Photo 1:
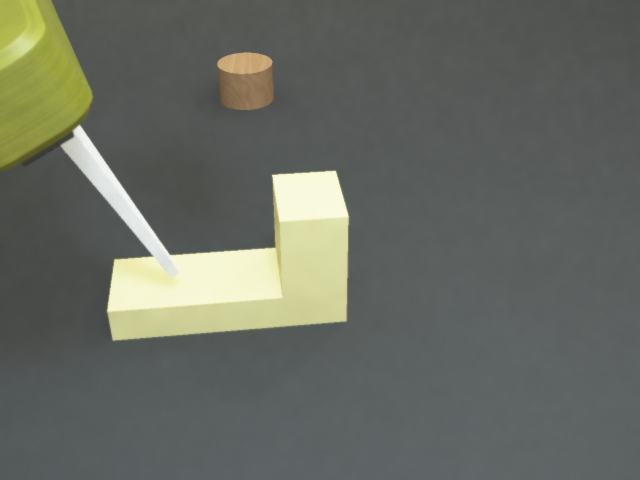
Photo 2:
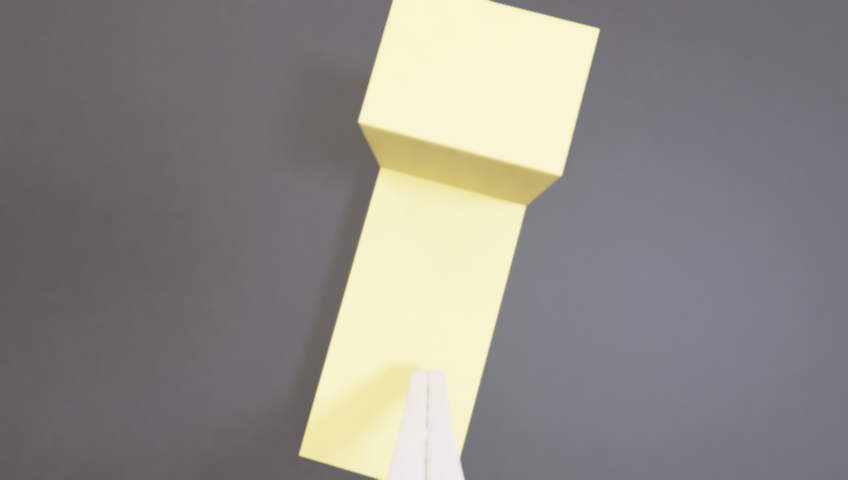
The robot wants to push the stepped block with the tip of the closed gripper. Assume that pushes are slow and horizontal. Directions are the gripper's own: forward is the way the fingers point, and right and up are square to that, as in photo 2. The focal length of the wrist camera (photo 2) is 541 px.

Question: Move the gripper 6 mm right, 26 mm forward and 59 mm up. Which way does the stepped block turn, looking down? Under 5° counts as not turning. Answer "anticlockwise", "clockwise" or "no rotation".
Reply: no rotation
